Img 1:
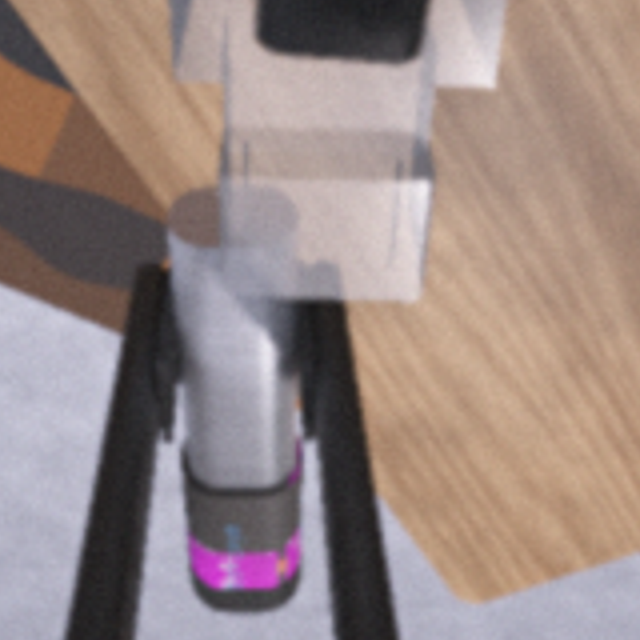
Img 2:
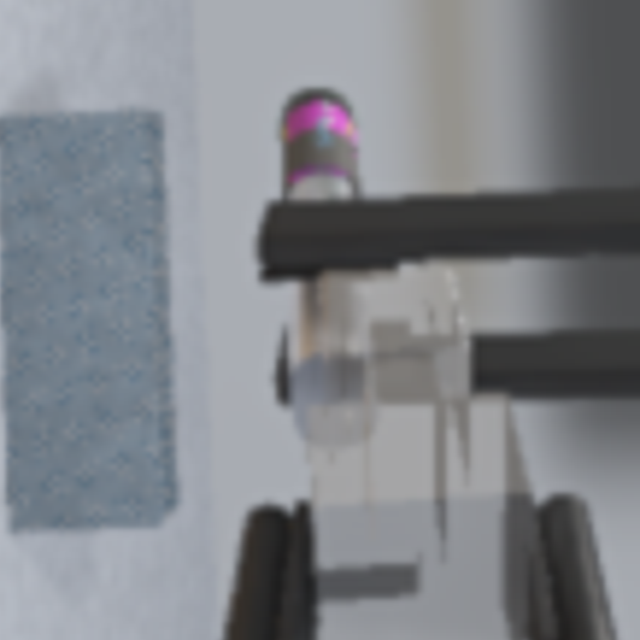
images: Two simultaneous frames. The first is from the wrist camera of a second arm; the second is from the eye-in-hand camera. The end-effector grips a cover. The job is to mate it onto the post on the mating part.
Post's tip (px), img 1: [233, 215]
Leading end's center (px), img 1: [320, 245]
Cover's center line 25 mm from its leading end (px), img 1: [325, 81]
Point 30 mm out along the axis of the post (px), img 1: [226, 26]
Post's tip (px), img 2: [334, 401]
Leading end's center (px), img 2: [388, 341]
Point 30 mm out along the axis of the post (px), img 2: [343, 559]
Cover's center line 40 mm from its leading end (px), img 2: [416, 560]
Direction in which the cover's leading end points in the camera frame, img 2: [-0.06, -0.44, 0.89]
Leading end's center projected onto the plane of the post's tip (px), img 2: [386, 331]
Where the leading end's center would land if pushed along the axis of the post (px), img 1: [319, 259]

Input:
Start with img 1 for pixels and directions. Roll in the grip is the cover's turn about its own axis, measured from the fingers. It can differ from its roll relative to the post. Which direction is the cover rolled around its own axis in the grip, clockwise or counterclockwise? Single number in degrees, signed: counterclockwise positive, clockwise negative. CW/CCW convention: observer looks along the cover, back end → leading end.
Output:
-2.1

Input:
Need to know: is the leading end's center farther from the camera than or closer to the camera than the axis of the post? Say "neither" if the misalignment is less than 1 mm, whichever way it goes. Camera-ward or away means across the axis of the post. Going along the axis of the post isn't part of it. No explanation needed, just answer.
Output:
Closer

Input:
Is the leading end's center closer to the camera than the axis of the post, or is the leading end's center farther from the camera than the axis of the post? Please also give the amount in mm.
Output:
Closer, 8.2 mm

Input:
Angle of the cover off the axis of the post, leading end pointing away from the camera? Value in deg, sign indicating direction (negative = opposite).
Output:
0.0

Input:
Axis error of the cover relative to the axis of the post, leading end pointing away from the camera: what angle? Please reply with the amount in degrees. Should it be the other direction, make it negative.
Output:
0.0
